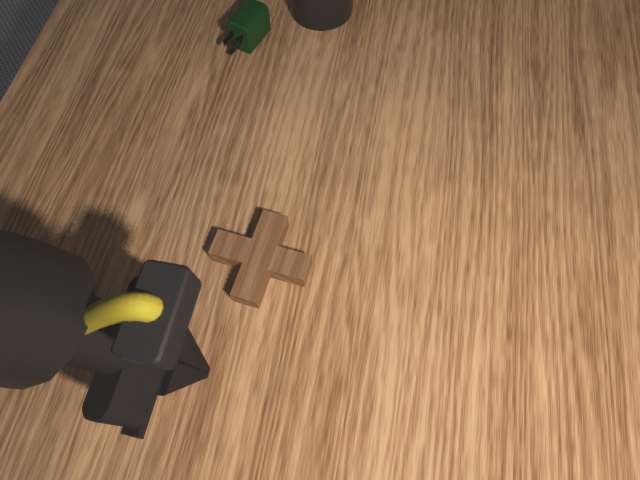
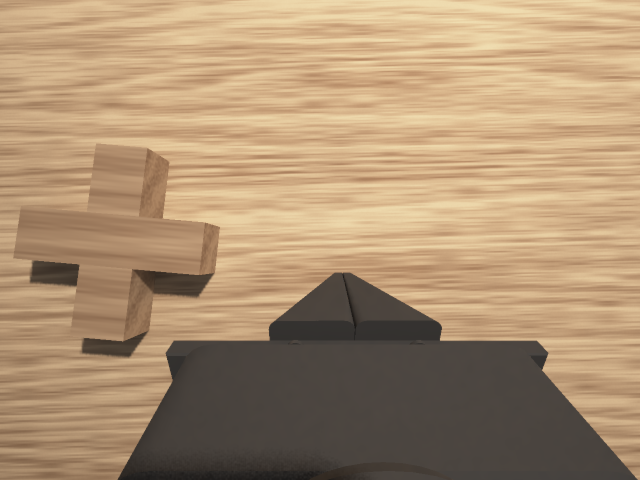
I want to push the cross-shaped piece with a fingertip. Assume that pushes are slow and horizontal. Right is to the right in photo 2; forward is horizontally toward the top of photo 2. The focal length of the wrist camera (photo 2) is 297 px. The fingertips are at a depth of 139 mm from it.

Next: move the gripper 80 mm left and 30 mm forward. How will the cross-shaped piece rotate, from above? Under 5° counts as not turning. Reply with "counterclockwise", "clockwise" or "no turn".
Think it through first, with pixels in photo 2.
The push goes from (342, 277) to (173, 214).
In photo 2, it goes mostly left.
The center of mass is at (123, 241). Projected to the push's height, it's at (117, 241).
The push's line passes above the center of mass.
Pushing left, above the center of mass, turns it counterclockwise.
Answer: counterclockwise

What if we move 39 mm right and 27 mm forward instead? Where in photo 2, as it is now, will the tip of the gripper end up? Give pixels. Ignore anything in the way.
(423, 220)

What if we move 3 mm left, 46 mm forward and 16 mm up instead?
(336, 170)

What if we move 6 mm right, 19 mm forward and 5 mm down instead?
(354, 237)

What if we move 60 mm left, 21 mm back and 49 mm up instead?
(153, 358)
